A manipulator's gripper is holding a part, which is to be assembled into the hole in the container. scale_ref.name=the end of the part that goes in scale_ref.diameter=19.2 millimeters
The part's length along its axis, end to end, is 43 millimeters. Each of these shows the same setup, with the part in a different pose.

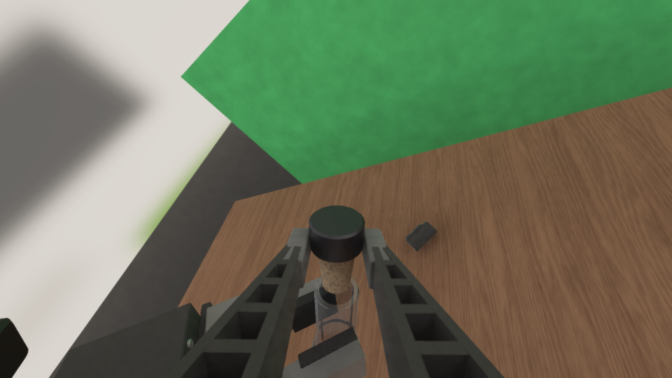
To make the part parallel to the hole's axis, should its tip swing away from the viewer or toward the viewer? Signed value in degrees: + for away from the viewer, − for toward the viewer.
0

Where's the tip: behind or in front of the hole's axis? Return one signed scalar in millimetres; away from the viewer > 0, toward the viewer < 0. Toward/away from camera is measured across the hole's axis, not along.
1.7

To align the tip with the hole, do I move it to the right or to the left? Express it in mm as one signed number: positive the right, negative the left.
0.2
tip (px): (336, 281)
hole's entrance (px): (336, 289)

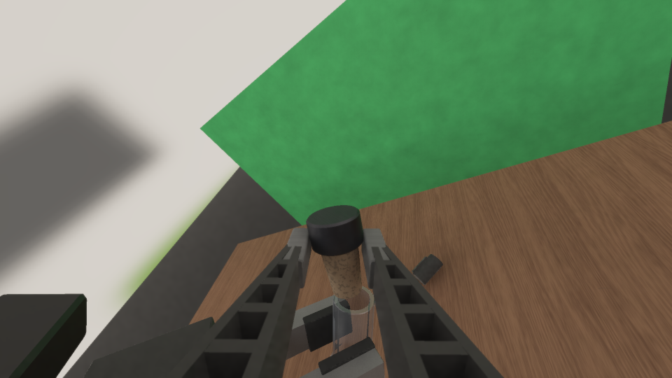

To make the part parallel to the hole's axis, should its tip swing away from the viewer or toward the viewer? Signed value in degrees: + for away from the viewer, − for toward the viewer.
1

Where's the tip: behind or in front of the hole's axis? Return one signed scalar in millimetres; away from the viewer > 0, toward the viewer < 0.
-12.4

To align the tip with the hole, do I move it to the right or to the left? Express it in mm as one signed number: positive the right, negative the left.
3.8
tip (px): (347, 288)
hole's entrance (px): (353, 297)

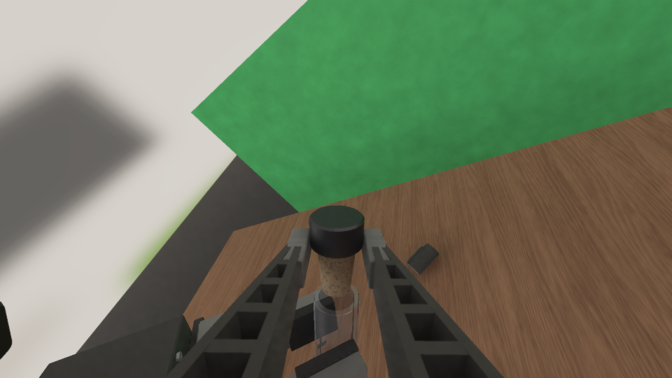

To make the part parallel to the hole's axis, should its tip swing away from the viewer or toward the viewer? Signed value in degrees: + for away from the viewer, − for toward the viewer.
-1

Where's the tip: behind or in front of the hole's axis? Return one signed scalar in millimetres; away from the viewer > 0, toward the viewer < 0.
1.9

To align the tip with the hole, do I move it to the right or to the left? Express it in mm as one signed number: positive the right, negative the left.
0.2
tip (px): (336, 286)
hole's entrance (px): (336, 295)

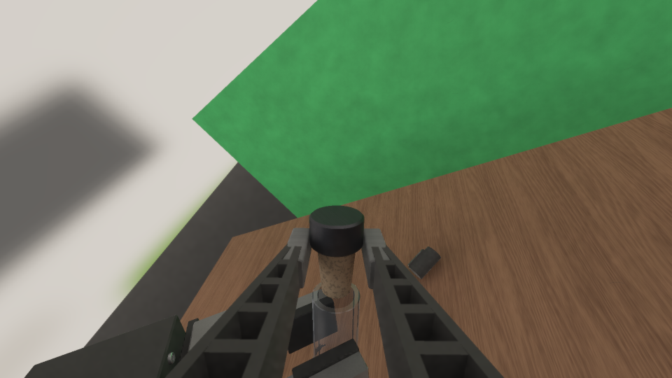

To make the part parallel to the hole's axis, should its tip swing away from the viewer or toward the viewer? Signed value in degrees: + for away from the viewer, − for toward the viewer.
0

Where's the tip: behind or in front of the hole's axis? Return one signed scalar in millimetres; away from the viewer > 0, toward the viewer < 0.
3.7

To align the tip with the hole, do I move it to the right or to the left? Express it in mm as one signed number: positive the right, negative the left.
-0.1
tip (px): (336, 287)
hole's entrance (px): (336, 293)

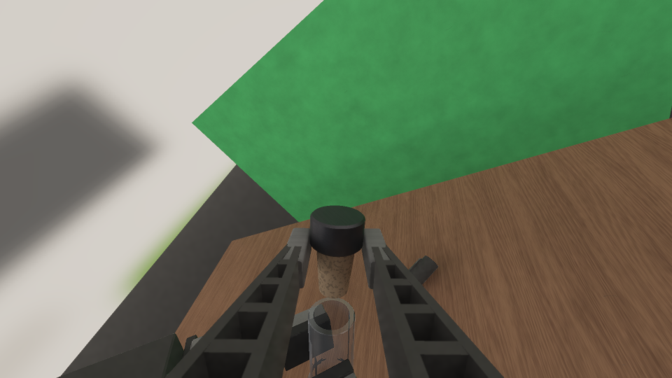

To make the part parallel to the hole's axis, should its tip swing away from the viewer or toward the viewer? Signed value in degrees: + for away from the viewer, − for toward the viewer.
0

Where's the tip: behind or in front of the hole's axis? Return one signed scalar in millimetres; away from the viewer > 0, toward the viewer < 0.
5.0

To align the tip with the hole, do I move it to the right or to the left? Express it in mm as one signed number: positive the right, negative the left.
-1.0
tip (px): (333, 287)
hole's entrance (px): (331, 314)

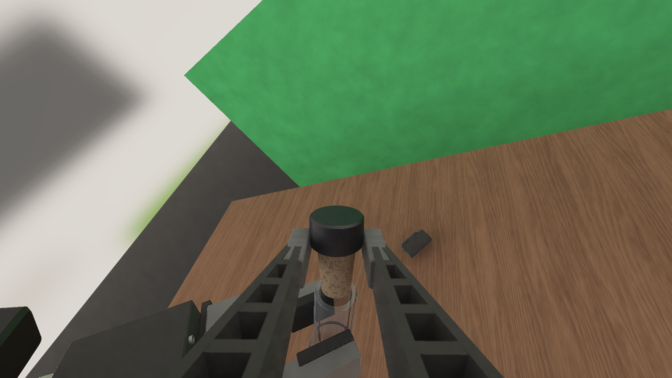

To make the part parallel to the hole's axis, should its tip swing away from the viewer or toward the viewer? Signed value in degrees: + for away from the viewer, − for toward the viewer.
10

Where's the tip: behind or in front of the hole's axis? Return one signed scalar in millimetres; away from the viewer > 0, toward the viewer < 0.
-6.4
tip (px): (336, 287)
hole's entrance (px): (335, 291)

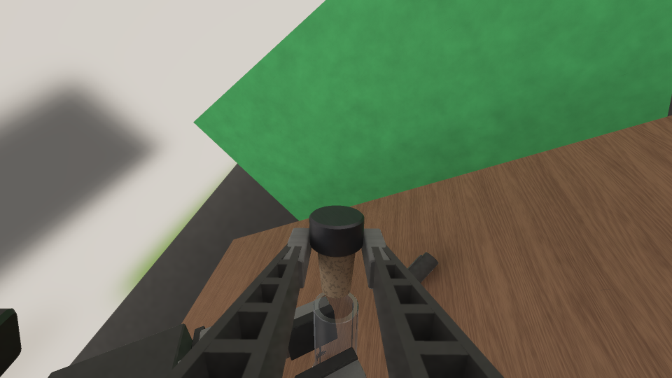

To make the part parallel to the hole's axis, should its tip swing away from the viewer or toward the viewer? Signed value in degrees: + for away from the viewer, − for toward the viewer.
0

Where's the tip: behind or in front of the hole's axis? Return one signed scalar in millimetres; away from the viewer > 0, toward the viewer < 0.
0.0

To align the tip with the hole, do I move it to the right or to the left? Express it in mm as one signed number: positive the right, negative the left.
0.0
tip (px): (336, 287)
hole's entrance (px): (336, 304)
